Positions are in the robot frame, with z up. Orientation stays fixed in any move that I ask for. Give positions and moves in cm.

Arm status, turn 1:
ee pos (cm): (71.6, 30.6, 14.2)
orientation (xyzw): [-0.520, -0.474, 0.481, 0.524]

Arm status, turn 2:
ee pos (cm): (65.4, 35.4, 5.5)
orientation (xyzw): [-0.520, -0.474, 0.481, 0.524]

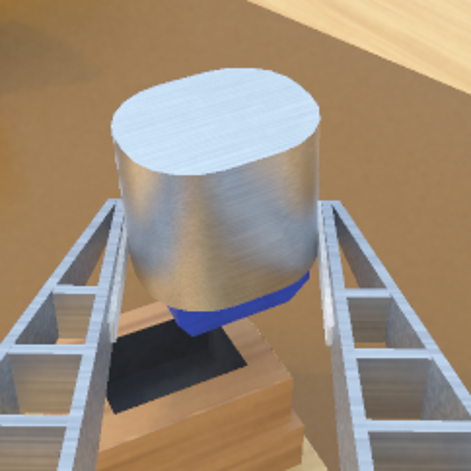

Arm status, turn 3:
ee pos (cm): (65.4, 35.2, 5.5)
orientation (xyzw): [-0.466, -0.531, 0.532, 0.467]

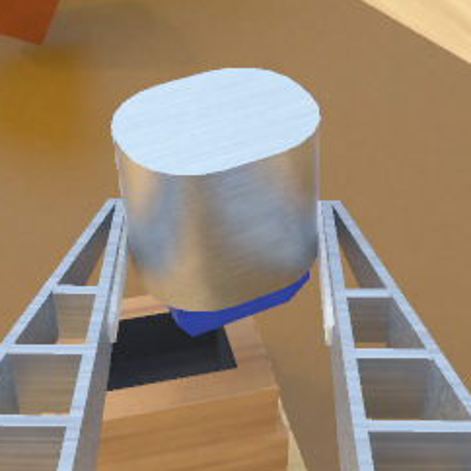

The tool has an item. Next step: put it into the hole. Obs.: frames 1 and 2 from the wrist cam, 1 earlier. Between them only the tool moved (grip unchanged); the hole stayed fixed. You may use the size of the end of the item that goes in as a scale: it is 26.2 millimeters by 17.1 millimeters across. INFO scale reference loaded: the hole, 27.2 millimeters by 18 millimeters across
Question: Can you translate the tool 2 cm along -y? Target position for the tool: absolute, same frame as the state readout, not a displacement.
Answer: (65.4, 33.2, 5.5)
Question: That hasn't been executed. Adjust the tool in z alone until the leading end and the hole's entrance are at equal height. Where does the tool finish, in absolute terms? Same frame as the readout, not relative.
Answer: (65.4, 35.2, 4.5)
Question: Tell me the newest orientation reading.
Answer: [-0.466, -0.531, 0.532, 0.467]
